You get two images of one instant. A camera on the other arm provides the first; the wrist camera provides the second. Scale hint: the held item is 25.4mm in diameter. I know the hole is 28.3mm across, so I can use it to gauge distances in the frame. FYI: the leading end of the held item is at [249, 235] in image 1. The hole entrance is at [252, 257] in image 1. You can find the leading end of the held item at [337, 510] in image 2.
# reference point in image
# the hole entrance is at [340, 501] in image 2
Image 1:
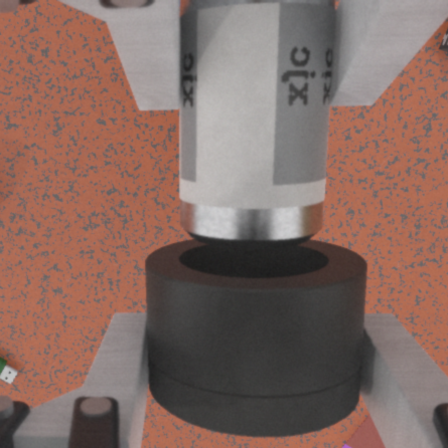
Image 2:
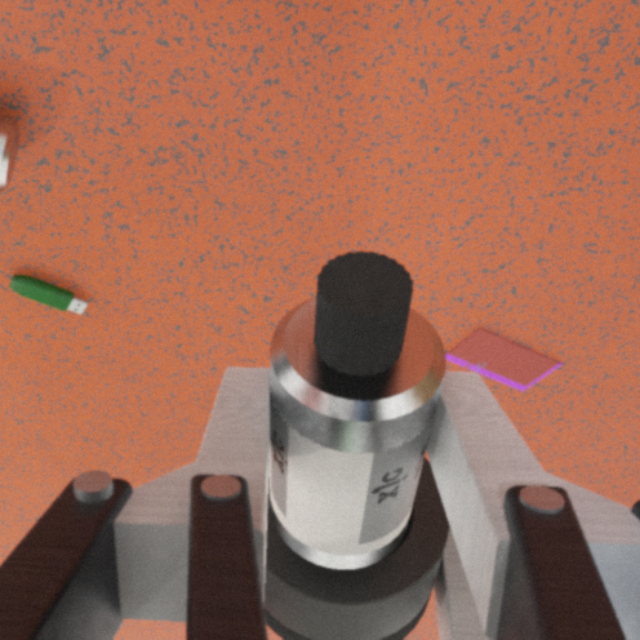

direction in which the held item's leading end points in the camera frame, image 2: [0.07, 0.69, 0.72]
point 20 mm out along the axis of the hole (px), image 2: [346, 443]
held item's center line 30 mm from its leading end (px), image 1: [254, 64]
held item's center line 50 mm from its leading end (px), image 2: [359, 331]
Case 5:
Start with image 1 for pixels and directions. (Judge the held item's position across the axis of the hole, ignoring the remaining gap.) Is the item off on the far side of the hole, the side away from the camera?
No
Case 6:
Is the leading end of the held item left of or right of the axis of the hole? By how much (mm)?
left, 1 mm
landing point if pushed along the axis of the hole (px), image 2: [336, 525]
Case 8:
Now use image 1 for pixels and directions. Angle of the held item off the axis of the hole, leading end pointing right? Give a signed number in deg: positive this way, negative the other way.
-1
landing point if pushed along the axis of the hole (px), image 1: [248, 264]
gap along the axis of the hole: 6 mm
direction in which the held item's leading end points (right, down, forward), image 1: [0.02, 0.97, 0.24]
